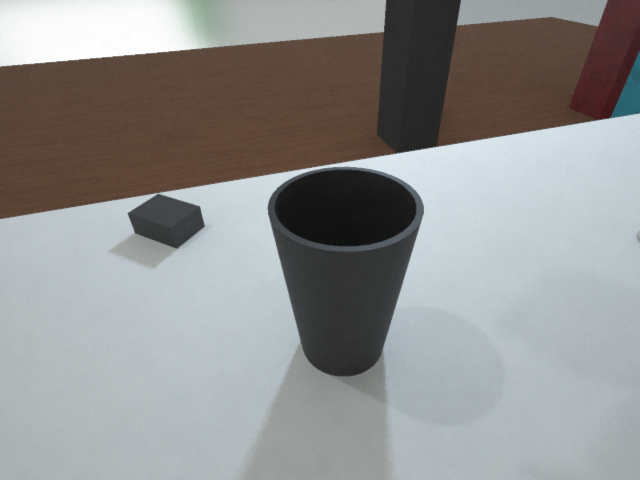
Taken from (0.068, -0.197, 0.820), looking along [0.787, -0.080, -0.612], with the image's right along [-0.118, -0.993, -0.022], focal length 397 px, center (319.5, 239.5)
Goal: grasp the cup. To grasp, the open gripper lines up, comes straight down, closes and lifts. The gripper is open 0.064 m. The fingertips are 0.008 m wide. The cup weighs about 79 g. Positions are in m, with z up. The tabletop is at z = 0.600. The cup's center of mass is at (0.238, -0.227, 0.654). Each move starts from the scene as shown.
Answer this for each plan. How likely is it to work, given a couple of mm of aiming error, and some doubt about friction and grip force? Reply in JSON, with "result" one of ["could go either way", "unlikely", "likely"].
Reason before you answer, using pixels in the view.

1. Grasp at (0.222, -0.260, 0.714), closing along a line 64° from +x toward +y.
Open fingertips: (353, 198) and (487, 220)
Their height above the table: 0.114 m
Way in: clear.
Between the pads: nothing. They close 0.003 m short of it.
Answer: {"result": "unlikely"}

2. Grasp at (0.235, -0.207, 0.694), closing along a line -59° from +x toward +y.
Open fingertips: (255, 261) and (354, 214)
Their height above the table: 0.094 m
Way in: clear.
The fingers overlap it by 0.017 m from their tips.
Width at the pads: 0.008 m
Once gripped, the pads press on it about 5° from head-on.
Weight: about 79 g
Center of mass: (343, 284), 0.037 m horizontally from the middle of where it's gripped
The pads can hold that.
Answer: {"result": "likely"}

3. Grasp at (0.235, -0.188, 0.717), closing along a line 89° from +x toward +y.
Open fingertips: (201, 207) and (332, 197)
Their height above the table: 0.117 m
Way in: clear.
Between the pads: nothing. They close 0.006 m short of it.
Answer: {"result": "unlikely"}

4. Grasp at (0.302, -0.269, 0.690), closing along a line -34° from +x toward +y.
Open fingertips: (373, 196) and (404, 155)
Their height above the table: 0.090 m
Way in: a finger hits the cup at (371, 169).
Answer: {"result": "unlikely"}

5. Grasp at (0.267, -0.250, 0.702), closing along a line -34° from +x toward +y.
Open fingertips: (353, 214) and (393, 164)
Their height above the table: 0.102 m
Way in: clear.
The fingers overlap it by 0.010 m from their tips.
Width at the pads: 0.005 m
Once gripped, the pads press on it head-on.
Weight: about 79 g
Center of mass: (343, 284), 0.037 m horizontally from the middle of where it's gripped
The pads can hold that.
Answer: {"result": "likely"}
